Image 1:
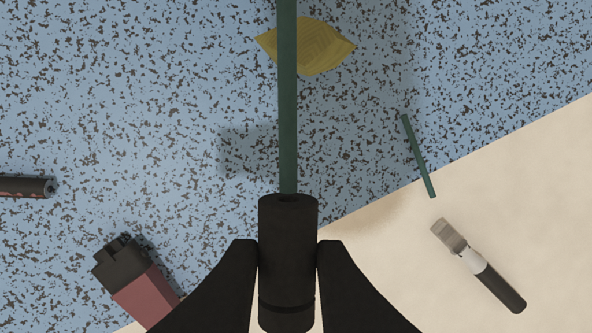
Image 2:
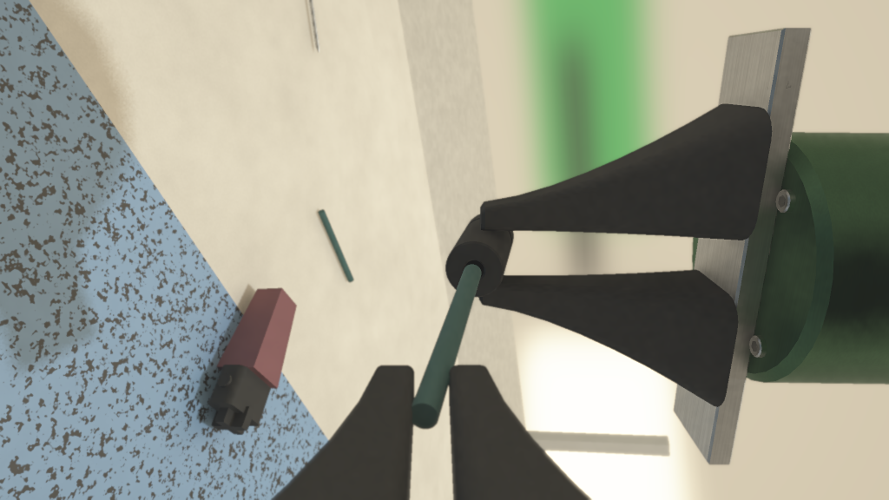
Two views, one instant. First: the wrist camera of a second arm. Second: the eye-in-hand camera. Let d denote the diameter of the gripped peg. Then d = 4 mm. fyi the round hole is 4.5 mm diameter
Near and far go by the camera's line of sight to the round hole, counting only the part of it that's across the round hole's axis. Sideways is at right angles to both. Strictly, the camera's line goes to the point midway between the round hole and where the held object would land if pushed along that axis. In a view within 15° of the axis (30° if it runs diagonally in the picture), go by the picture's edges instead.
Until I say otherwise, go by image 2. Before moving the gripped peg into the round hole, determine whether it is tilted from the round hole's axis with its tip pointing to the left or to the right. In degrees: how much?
2° left
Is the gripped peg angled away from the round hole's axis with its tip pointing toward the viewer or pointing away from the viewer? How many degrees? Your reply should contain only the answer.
1° toward
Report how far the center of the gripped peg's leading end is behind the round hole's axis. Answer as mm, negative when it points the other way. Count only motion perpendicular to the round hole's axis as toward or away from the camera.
0
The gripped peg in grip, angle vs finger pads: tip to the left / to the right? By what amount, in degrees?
11° right
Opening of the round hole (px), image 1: (288, 199)
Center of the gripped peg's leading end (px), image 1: (288, 191)
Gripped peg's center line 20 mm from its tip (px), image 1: (287, 98)
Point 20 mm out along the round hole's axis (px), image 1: (289, 107)
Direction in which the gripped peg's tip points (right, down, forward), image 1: [0.01, 0.98, 0.20]
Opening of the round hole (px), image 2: (474, 270)
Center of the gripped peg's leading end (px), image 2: (472, 272)
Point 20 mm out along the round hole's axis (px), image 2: (459, 304)
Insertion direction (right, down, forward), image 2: [0.19, -0.29, 0.94]
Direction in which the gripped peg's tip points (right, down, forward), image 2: [0.17, -0.31, 0.94]
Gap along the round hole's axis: 2 mm
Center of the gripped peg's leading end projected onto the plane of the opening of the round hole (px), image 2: (473, 270)
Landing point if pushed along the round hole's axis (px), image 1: (288, 198)
